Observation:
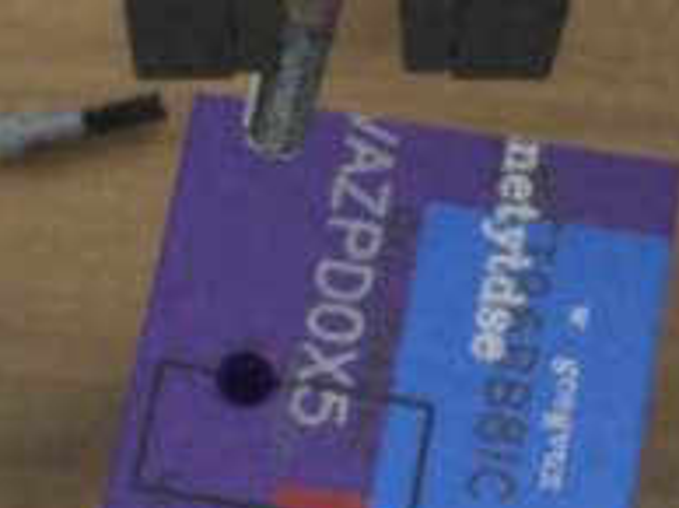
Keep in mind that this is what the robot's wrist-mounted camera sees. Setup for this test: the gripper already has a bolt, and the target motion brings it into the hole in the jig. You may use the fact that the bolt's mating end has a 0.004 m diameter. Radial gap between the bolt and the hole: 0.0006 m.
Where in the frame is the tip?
(274, 134)
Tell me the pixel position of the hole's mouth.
(244, 373)
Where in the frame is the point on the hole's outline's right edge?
(275, 371)
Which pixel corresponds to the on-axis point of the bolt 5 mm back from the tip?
(290, 70)
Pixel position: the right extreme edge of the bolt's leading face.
(306, 137)
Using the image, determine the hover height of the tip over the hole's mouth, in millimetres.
33.1 mm
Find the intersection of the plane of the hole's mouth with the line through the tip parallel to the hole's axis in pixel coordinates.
(281, 401)
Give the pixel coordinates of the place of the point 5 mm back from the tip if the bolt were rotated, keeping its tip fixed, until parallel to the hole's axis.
(273, 75)
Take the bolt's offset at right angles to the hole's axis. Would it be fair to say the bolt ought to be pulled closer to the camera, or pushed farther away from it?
pushed
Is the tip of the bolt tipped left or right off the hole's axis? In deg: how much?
left, 12°
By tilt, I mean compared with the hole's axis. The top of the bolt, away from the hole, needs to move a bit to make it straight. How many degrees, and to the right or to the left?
12° to the left
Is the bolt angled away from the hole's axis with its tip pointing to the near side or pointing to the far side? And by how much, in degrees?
near side, 5°
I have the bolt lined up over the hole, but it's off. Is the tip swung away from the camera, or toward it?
Toward the camera.
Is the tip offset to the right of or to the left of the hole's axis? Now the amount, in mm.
right, 3.0 mm
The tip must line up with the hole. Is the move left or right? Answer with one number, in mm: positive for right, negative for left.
-3.0
